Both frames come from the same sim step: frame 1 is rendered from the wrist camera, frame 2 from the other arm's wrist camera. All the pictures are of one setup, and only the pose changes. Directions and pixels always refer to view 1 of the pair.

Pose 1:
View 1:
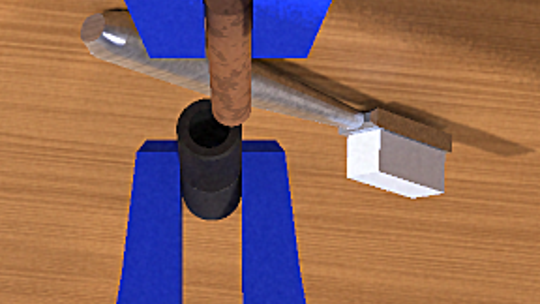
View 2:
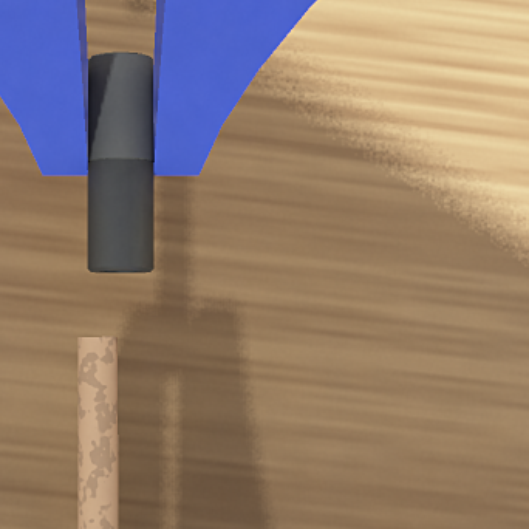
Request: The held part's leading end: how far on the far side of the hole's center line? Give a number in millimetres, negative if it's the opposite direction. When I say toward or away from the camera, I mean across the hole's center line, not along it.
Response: 0
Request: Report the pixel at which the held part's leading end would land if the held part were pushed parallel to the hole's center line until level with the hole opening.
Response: (231, 129)
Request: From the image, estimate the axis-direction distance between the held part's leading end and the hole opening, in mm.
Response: 8

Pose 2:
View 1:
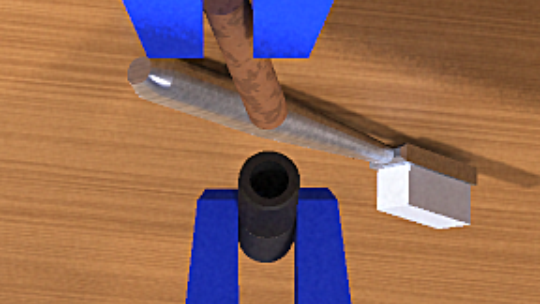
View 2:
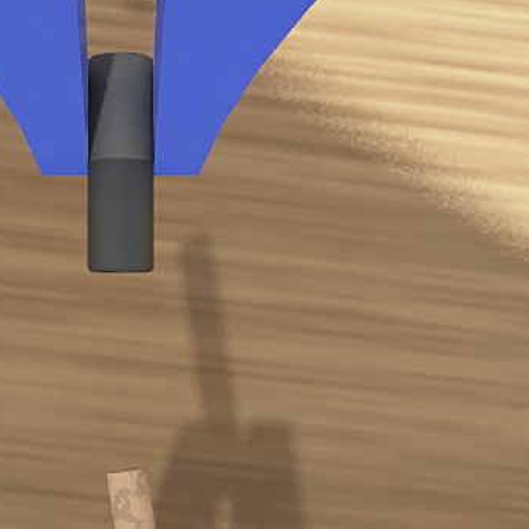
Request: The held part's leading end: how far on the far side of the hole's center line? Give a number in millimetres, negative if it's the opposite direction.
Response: +1
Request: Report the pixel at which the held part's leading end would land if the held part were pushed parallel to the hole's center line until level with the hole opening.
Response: (264, 172)
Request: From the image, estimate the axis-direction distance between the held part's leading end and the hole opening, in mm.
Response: 25

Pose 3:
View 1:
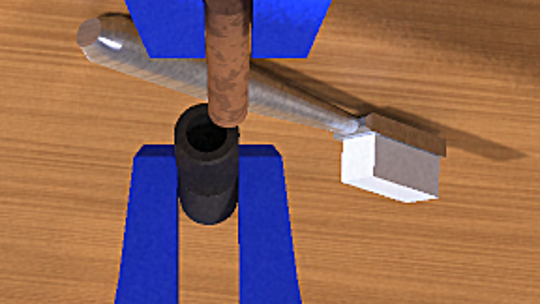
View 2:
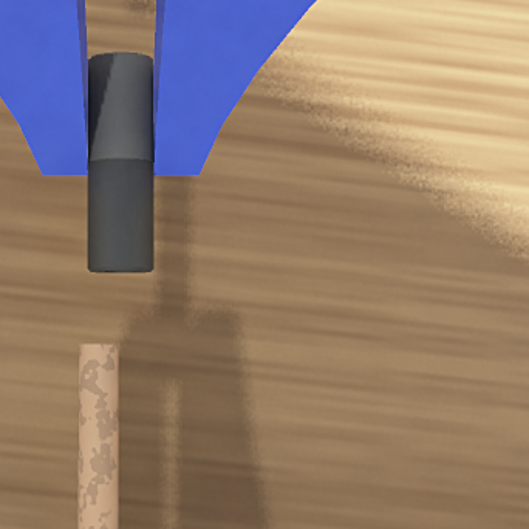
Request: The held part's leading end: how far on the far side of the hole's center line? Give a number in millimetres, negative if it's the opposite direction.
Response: 0
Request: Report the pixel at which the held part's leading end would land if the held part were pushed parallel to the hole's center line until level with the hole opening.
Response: (227, 133)
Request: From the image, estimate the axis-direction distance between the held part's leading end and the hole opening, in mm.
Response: 9

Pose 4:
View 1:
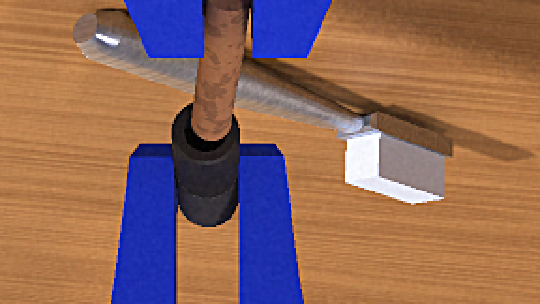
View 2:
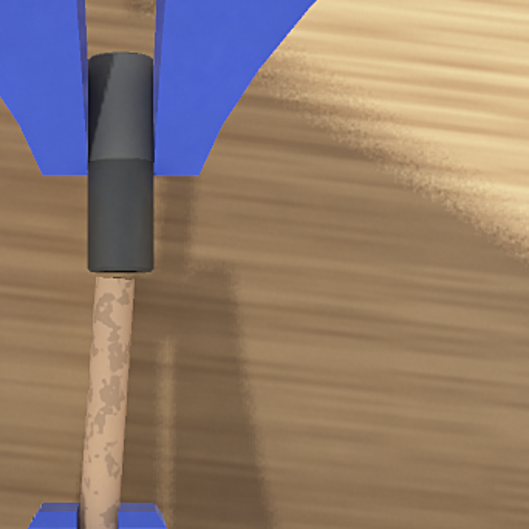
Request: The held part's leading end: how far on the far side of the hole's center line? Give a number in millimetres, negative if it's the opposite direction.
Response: +1
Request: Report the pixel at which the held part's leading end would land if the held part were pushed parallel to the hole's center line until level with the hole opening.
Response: (211, 124)
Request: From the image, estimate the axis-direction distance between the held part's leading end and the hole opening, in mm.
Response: 1
